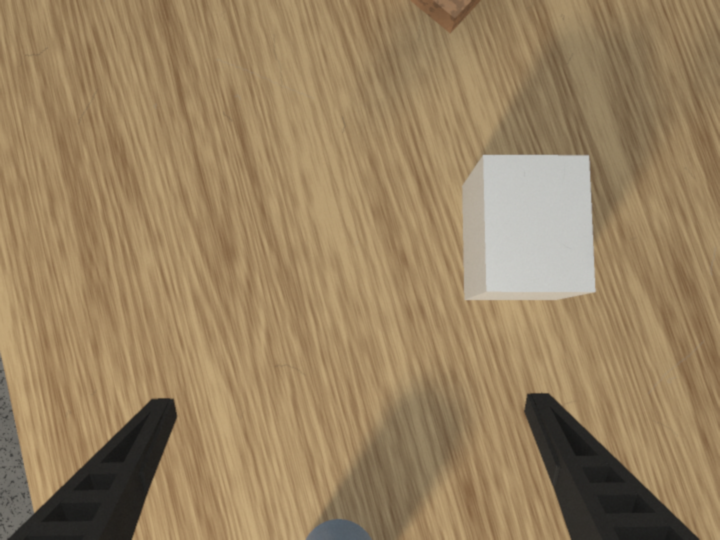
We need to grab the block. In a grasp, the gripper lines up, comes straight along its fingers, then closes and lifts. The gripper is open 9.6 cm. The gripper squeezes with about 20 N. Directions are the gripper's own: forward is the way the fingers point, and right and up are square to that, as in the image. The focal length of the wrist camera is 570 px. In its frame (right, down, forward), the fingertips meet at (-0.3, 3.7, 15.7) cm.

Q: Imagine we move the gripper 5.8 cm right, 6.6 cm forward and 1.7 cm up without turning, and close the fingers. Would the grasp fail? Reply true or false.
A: false

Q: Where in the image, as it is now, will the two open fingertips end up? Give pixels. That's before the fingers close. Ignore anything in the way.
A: (378, 245) and (642, 242)

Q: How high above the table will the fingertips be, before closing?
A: 2.8 cm
